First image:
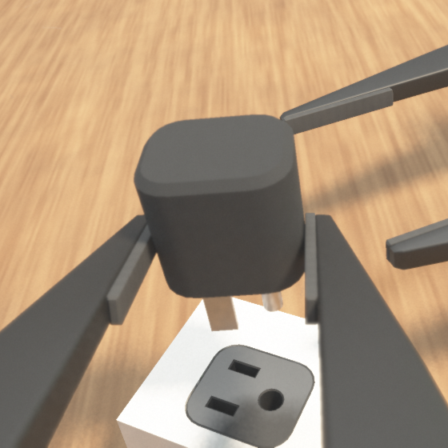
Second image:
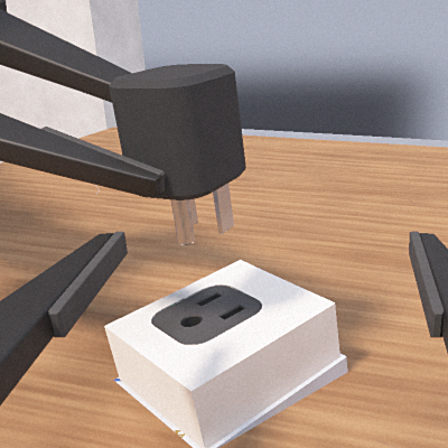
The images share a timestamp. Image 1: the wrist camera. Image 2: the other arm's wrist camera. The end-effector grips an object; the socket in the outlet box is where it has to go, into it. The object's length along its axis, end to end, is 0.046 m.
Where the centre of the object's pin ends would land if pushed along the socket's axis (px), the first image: (258, 379)

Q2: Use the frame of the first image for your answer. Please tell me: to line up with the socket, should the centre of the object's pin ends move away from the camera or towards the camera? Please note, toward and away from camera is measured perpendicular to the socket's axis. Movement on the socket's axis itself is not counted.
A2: Towards

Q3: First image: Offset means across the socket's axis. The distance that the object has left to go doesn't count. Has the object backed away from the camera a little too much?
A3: Yes
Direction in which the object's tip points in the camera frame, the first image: [0.09, 0.76, 0.64]

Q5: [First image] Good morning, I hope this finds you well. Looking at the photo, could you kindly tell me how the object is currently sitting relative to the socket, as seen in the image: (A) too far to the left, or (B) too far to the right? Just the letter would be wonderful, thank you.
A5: B

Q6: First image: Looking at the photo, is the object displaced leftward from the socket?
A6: No
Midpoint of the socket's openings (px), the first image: (250, 392)
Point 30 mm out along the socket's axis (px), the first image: (239, 316)
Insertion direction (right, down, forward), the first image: [0.03, 0.77, 0.64]
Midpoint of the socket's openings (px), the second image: (207, 312)

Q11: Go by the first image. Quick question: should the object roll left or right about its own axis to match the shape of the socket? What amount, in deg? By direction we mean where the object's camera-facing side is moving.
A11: Left, 22°

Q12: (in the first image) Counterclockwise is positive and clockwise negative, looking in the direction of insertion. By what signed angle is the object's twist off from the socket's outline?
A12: +22°
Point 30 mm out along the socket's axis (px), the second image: (189, 226)
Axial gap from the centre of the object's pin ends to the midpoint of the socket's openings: 29 mm
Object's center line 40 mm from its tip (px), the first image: (219, 173)
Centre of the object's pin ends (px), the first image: (249, 307)
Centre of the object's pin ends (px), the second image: (198, 234)

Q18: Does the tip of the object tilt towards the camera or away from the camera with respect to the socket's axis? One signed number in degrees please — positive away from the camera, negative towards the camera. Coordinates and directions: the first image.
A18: -1
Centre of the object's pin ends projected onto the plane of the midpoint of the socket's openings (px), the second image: (214, 317)

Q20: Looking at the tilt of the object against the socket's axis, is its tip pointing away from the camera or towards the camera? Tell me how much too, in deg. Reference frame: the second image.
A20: Towards, 3°

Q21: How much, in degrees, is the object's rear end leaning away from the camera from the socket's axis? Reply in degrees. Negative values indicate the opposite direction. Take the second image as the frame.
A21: 3
